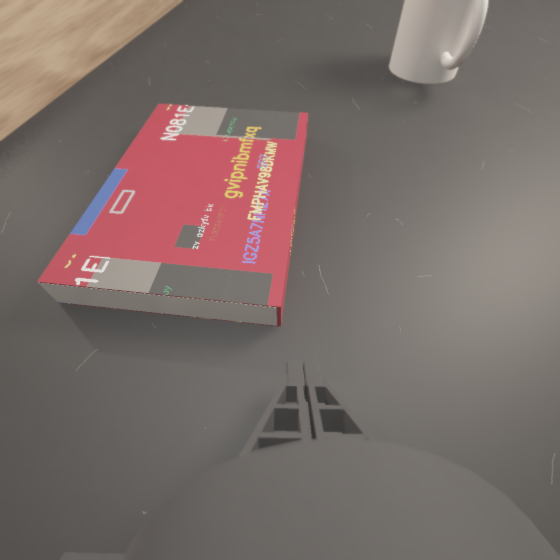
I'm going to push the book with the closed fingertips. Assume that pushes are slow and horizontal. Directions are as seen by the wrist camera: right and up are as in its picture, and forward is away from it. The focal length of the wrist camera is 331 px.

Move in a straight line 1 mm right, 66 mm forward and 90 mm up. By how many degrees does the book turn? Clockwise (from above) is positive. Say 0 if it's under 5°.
0

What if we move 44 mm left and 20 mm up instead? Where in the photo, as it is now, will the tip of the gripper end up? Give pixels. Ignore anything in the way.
[208, 325]

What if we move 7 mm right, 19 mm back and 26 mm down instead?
[323, 444]
